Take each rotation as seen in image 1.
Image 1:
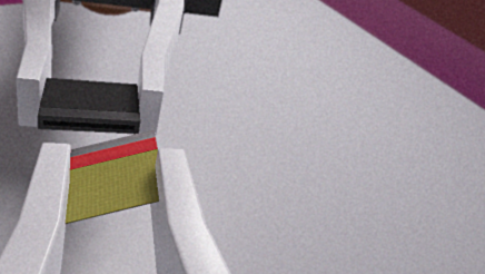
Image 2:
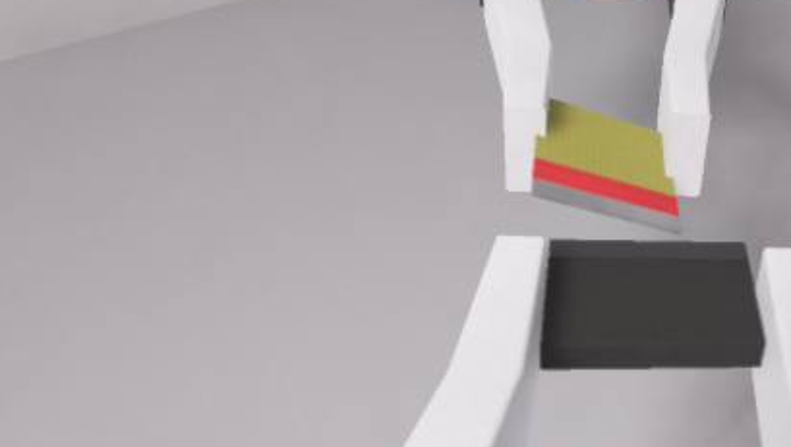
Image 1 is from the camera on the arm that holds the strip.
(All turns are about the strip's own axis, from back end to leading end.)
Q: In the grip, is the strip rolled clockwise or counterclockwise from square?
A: counterclockwise
